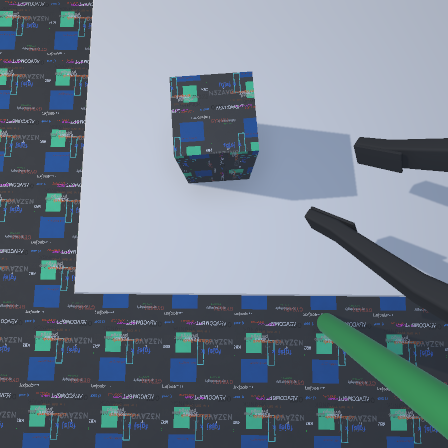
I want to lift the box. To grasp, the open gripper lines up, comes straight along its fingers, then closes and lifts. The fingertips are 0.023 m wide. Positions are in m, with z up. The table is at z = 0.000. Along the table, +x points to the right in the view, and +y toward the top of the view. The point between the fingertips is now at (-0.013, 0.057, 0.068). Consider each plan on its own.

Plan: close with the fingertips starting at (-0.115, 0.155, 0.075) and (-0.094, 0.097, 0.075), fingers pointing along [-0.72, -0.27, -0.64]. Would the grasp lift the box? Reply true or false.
false

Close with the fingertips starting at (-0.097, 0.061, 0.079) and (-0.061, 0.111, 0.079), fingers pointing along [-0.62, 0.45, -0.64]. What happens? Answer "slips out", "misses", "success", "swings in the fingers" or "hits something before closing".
slips out

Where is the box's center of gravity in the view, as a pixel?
(215, 136)

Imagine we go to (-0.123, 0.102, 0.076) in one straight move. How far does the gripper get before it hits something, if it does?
About 0.090 m

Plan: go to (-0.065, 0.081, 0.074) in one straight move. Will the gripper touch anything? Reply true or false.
false

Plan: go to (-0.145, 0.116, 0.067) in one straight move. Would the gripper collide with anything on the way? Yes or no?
Yes

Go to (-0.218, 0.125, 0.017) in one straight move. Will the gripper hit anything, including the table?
Yes.
